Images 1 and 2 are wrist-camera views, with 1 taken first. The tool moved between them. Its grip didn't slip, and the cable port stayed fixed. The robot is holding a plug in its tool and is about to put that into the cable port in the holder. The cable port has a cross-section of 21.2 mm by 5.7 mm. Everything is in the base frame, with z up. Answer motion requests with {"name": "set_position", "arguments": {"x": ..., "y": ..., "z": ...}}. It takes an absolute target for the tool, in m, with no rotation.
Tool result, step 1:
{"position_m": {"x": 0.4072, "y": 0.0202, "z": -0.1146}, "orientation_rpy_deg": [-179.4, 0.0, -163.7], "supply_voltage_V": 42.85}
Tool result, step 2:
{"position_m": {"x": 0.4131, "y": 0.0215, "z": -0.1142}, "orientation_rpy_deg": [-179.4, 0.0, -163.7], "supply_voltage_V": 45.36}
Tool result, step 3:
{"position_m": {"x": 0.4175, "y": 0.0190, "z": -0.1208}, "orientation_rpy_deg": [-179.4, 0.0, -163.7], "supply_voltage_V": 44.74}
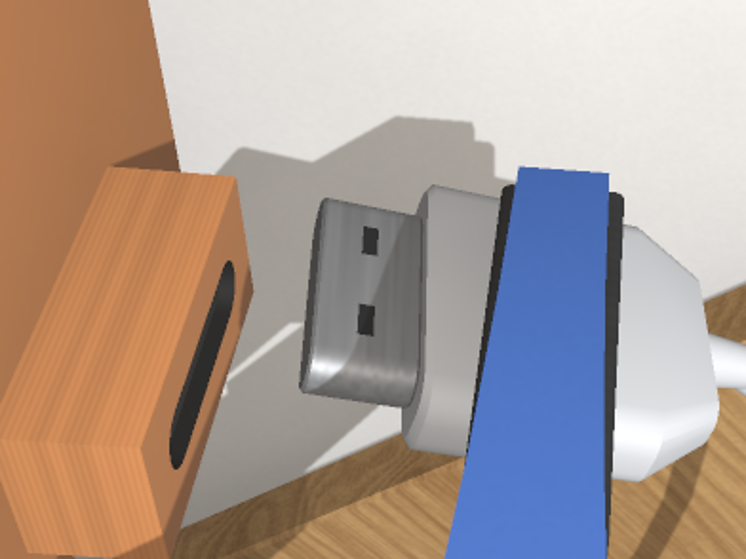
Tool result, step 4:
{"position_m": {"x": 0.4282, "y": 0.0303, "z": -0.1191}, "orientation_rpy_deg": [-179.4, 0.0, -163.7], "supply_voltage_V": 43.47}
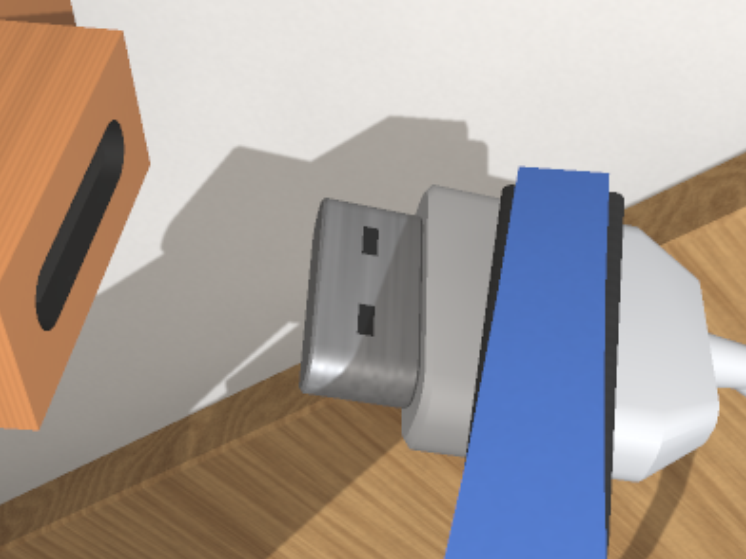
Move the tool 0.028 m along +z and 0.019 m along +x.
{"name": "set_position", "arguments": {"x": 0.4472, "y": 0.0303, "z": -0.0911}}
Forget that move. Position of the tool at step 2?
{"x": 0.4131, "y": 0.0215, "z": -0.1142}
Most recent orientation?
[-179.4, 0.0, -163.7]
